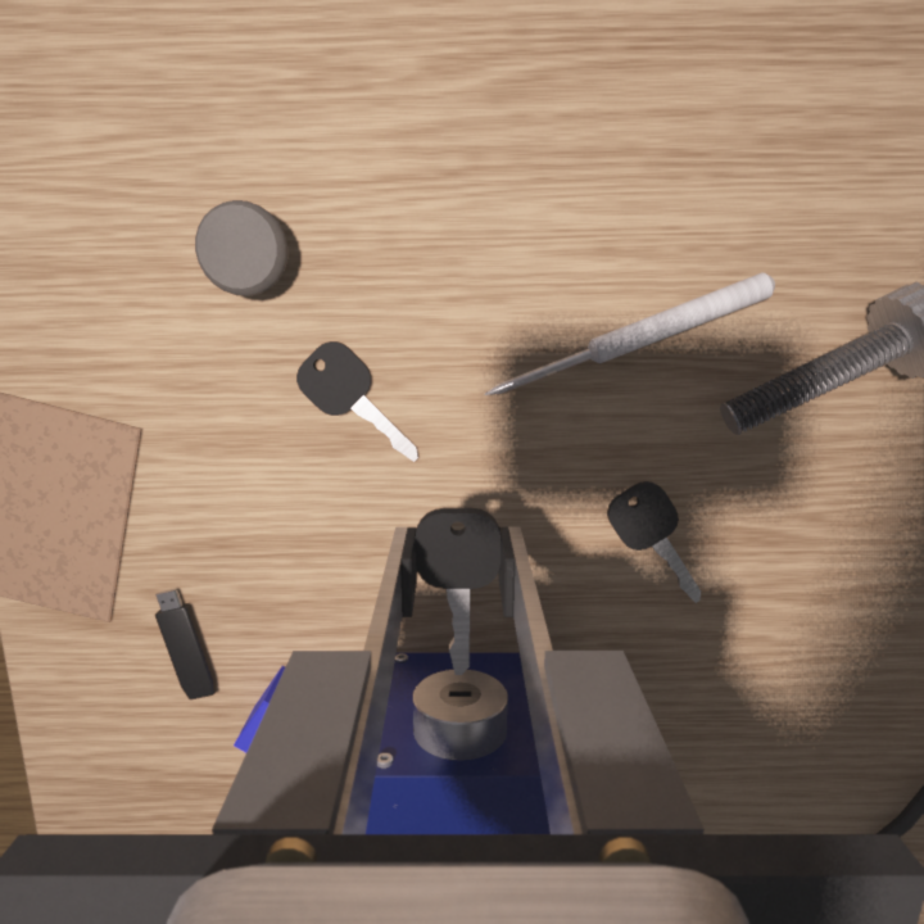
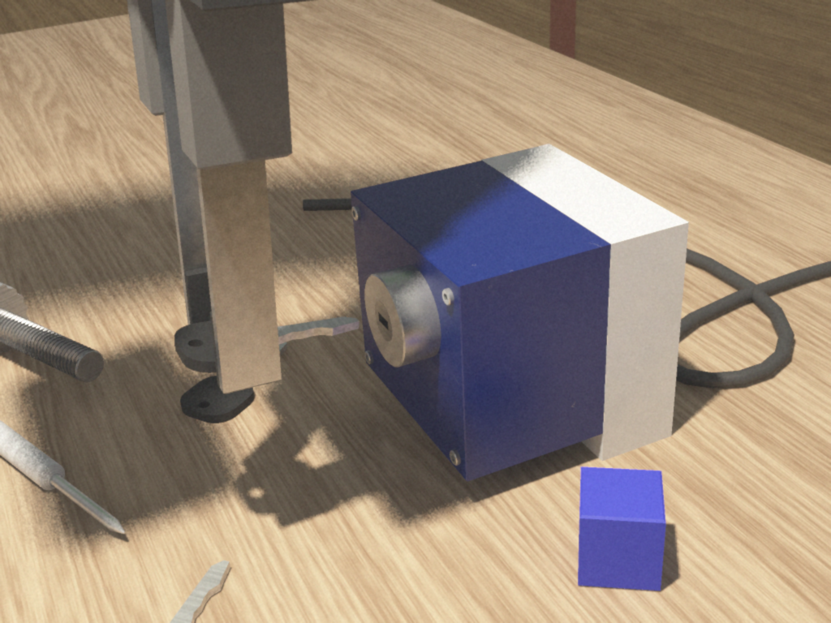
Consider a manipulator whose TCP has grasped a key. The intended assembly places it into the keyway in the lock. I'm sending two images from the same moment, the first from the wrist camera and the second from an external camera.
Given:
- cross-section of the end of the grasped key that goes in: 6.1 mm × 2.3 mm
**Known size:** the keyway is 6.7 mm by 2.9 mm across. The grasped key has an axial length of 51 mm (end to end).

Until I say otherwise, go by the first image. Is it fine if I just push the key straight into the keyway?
No. Tilt the key's back end 8° to the far side, pivoting on its tip. Shift the key 0.5 mm right and 1.9 mm to the far side. Then push it straight in.
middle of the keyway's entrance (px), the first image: (460, 693)
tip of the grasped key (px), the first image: (458, 672)
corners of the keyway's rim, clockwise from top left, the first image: (448, 691), (471, 691), (471, 696), (448, 696)
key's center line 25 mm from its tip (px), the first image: (458, 596)
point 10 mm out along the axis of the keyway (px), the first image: (460, 662)
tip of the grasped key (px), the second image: (357, 323)
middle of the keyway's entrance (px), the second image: (383, 321)
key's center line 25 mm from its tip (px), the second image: (272, 336)
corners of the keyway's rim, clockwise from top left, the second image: (378, 311), (387, 321), (388, 330), (379, 320)
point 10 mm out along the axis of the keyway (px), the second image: (351, 330)
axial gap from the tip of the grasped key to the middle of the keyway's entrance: 8.1 mm
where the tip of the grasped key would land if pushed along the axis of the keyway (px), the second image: (383, 316)
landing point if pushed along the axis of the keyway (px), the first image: (458, 697)
